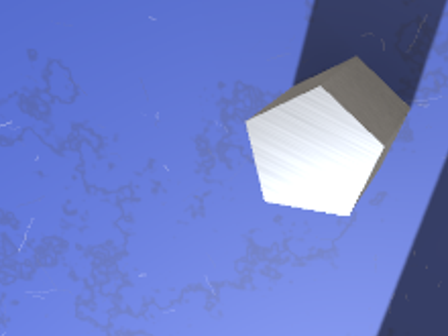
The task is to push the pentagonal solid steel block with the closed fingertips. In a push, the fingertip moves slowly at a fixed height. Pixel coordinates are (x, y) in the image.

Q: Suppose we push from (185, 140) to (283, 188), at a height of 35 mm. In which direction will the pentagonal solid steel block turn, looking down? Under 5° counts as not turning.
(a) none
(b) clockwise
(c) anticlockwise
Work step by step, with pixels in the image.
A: In the image, it goes mostly right.
The center of mass is at (332, 133). Projected to the push's height, it's at (318, 148).
The push's line passes below the center of mass.
Pushing right, below the center of mass, turns it counterclockwise.
Answer: c
